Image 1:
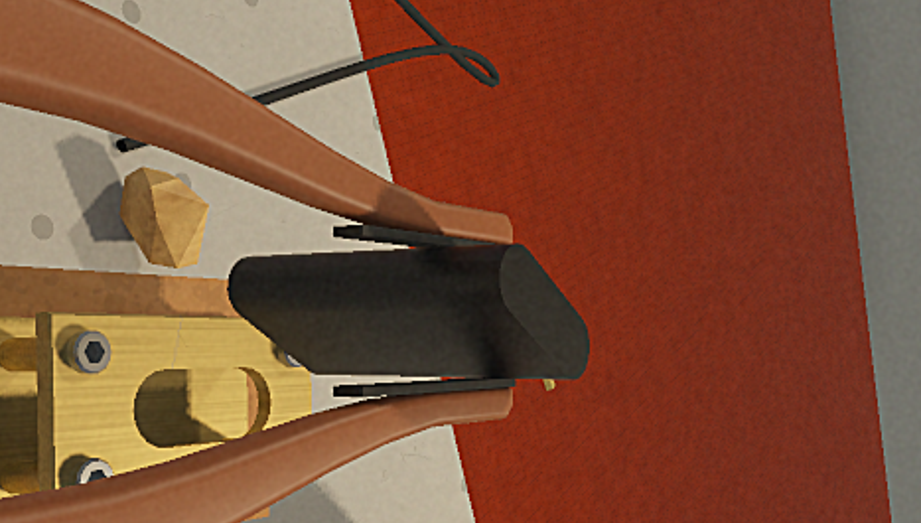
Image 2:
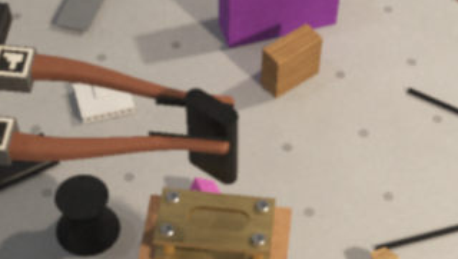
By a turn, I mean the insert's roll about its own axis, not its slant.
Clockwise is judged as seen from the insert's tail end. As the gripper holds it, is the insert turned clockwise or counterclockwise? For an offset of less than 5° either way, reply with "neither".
Clockwise
